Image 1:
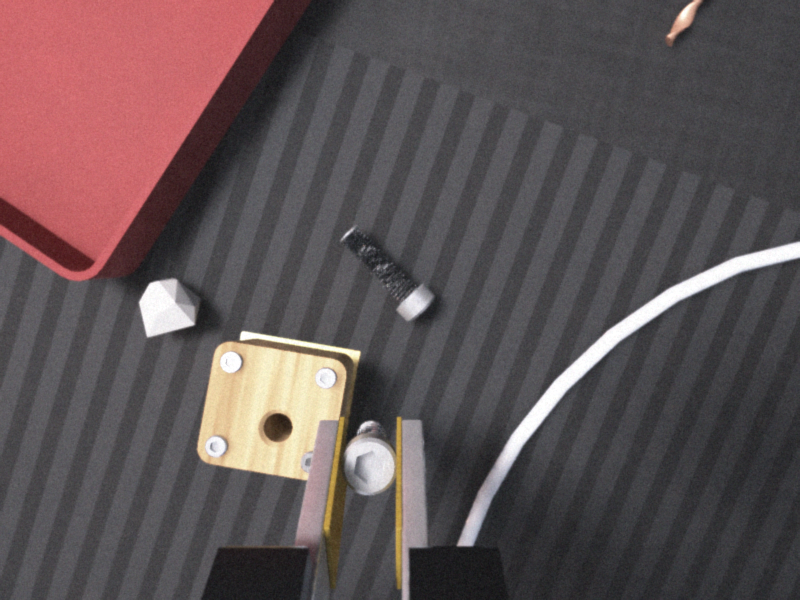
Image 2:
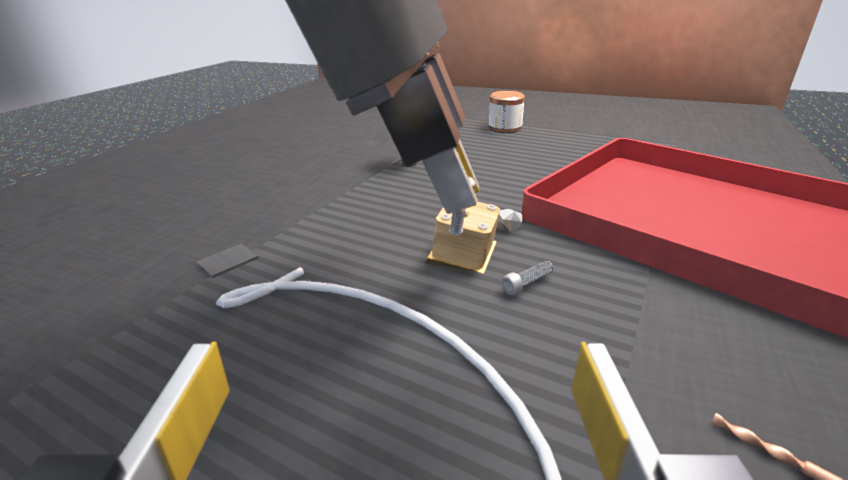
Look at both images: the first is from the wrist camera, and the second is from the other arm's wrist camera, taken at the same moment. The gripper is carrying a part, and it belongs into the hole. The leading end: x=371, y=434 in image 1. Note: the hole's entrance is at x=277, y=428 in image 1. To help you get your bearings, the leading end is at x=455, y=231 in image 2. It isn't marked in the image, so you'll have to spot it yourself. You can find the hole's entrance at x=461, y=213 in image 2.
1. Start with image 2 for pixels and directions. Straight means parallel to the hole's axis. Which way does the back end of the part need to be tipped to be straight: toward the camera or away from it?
The back end needs to be tipped away from the camera.
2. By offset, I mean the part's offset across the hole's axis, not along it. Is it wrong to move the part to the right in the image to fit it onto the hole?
No
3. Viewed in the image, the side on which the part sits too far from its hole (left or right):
Left
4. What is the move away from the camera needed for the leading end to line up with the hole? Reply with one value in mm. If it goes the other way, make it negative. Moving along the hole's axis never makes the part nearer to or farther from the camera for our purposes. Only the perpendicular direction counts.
26.7
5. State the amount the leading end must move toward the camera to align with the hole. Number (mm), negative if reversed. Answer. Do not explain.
-26.7
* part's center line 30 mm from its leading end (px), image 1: x=369, y=462
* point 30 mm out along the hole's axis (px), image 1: x=247, y=456
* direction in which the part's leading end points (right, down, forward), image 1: [-0.04, 0.05, 1.00]
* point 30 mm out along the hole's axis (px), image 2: x=468, y=170
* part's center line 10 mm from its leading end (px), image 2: x=457, y=217
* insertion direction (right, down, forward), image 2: [-0.09, 0.84, 0.54]
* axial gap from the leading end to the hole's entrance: 1.8 mm
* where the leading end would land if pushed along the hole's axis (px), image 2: x=455, y=234
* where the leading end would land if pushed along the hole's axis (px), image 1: x=371, y=433
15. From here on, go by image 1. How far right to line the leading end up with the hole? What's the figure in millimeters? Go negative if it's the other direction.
-26.8
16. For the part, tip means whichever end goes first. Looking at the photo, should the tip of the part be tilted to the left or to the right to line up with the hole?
To the right.
